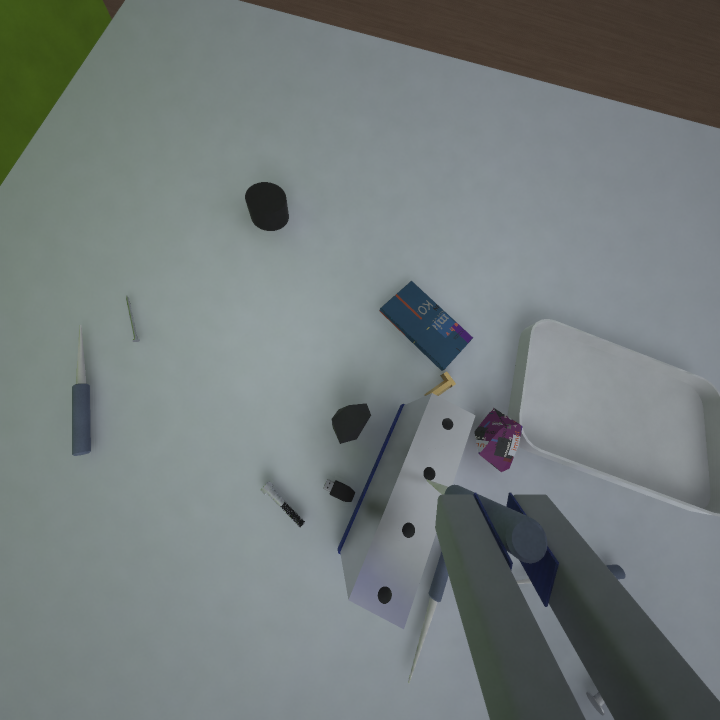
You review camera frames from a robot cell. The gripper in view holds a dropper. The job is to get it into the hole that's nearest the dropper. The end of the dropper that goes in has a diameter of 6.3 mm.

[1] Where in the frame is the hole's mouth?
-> x=429, y=473
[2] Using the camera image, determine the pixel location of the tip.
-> x=427, y=480
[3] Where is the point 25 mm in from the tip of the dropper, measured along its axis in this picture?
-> x=437, y=486
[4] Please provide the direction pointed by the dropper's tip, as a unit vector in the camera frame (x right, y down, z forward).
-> [0.00, 0.30, 0.95]
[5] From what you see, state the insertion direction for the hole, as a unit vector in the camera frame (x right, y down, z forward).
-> [-0.14, 0.29, 0.95]
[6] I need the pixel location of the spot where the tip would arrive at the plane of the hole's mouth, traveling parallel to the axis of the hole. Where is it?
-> x=426, y=480
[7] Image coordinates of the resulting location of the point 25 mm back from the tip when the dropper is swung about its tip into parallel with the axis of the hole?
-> x=444, y=486
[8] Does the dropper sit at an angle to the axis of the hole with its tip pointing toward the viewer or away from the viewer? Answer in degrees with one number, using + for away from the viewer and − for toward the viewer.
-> 8
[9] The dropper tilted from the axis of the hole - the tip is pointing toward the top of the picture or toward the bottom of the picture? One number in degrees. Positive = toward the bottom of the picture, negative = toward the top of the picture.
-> -2
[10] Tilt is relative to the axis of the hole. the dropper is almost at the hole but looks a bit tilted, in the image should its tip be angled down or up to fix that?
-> its tip should be angled down.
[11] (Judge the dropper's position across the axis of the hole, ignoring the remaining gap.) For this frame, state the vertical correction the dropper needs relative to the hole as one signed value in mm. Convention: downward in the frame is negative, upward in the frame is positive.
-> +4.3 mm
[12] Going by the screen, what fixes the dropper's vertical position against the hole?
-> Bring it higher
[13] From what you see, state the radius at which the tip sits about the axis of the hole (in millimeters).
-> 4.4
